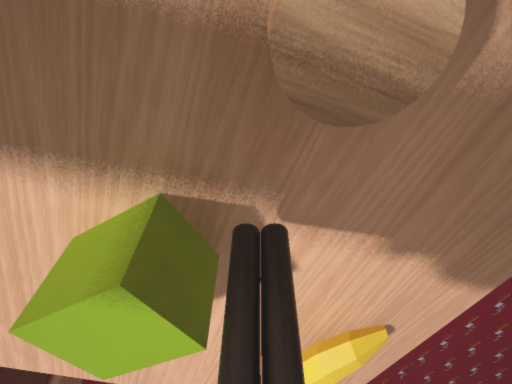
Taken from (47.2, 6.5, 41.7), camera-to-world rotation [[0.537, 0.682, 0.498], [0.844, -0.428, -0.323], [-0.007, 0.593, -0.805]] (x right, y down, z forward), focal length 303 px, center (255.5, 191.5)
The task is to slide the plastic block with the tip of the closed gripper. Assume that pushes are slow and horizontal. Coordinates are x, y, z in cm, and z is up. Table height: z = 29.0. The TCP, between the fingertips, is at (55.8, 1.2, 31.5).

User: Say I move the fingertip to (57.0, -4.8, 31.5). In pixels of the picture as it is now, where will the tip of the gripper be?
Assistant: (179, 291)

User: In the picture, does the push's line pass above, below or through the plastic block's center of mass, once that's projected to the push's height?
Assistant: Below it

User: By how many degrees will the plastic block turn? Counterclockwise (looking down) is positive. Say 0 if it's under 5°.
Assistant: -25
